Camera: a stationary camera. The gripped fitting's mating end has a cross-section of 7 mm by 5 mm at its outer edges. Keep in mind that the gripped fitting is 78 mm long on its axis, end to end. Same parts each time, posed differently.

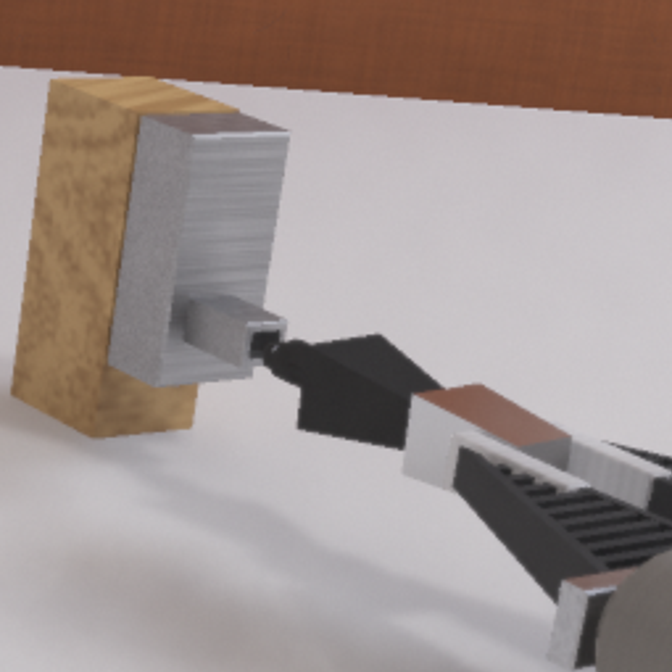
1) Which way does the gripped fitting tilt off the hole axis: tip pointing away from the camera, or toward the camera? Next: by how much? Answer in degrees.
0°
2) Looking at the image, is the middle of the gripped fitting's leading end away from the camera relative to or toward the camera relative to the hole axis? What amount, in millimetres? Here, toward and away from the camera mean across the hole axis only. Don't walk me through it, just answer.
1.5 mm toward
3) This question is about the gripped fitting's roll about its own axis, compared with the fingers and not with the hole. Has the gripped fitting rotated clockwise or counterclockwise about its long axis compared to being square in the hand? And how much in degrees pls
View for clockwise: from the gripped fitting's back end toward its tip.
3° counterclockwise
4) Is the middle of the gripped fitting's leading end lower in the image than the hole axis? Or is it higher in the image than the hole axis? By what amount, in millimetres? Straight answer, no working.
0.6 mm lower
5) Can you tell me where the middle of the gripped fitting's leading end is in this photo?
(274, 351)
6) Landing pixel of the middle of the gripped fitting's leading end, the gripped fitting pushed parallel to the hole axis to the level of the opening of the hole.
(259, 344)

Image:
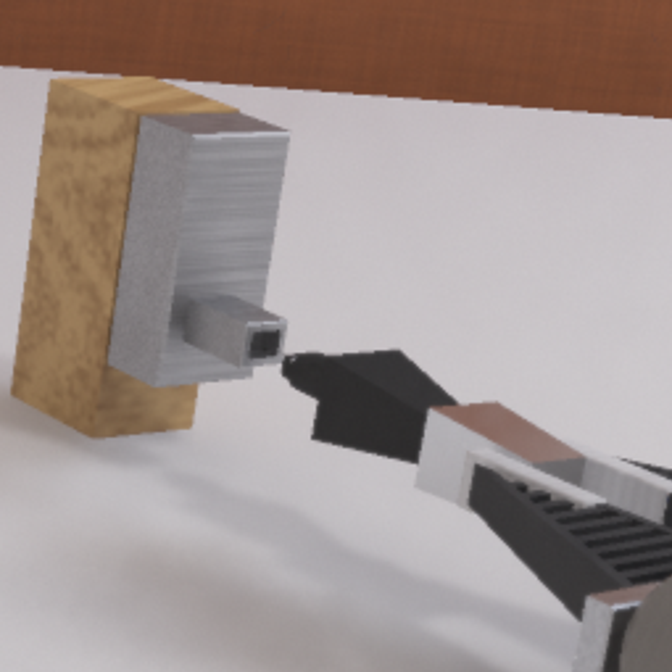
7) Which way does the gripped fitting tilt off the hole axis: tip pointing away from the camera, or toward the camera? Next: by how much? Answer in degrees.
1° away
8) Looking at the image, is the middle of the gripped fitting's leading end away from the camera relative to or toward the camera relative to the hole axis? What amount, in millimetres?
3.6 mm away
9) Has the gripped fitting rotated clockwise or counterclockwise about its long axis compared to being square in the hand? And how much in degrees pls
0°
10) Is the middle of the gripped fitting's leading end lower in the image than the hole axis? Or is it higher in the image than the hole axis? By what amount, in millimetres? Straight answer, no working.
1.1 mm lower
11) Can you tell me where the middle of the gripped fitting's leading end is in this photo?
(292, 363)
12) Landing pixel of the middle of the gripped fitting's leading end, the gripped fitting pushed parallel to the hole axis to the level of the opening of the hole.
(273, 354)

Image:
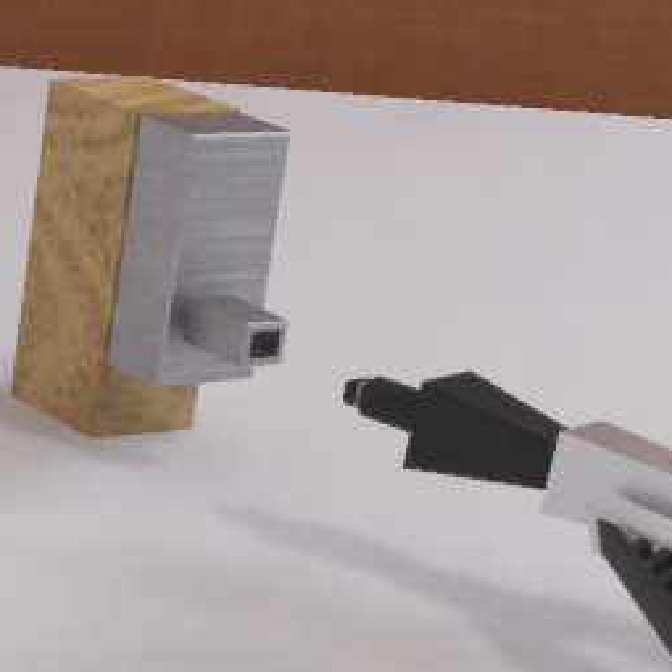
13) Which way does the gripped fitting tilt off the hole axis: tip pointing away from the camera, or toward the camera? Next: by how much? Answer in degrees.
16° toward
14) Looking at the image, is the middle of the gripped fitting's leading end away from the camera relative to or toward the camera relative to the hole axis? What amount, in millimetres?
1.1 mm away
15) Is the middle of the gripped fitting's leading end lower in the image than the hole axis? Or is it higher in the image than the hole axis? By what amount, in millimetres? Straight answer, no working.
0.9 mm lower
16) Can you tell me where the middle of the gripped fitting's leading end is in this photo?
(350, 389)
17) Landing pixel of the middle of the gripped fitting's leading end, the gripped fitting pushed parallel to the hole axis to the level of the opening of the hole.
(266, 350)

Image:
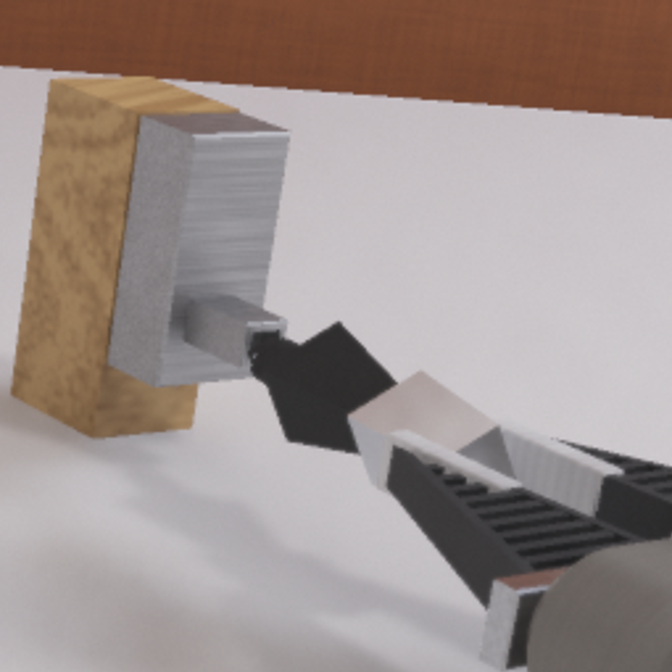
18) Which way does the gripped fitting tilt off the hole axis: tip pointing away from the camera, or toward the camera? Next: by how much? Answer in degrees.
9° away
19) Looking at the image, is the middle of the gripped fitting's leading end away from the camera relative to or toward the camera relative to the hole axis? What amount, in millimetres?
2.5 mm toward
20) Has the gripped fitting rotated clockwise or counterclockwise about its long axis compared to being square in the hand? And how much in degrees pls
30° counterclockwise
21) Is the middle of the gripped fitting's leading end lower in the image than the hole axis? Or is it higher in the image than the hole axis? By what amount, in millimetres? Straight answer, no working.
1.9 mm lower
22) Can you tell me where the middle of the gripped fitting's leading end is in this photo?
(261, 352)
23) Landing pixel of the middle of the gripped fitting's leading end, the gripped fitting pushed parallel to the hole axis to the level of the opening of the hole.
(253, 349)
